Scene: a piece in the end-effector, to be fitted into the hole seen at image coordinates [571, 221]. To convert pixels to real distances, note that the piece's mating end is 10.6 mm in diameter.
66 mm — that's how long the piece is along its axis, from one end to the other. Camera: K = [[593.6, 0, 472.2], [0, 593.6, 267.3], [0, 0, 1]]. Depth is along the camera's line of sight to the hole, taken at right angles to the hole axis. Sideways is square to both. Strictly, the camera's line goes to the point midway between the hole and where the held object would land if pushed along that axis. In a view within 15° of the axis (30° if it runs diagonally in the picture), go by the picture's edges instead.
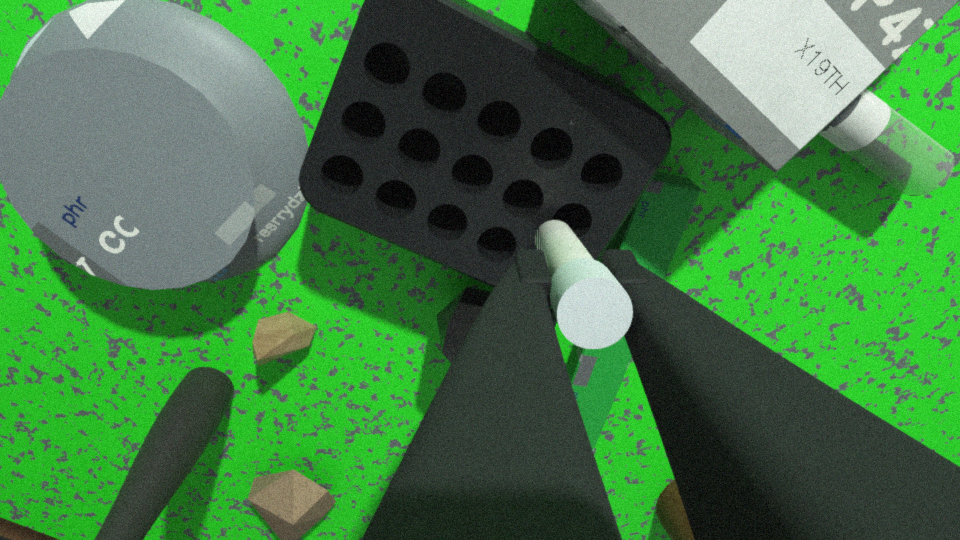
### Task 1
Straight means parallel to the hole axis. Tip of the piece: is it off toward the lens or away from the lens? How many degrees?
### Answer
Away from the lens, 14°

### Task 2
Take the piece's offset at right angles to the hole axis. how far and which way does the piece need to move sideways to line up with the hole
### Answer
6 mm right

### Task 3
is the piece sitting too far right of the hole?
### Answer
no

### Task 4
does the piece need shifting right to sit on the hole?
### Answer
yes
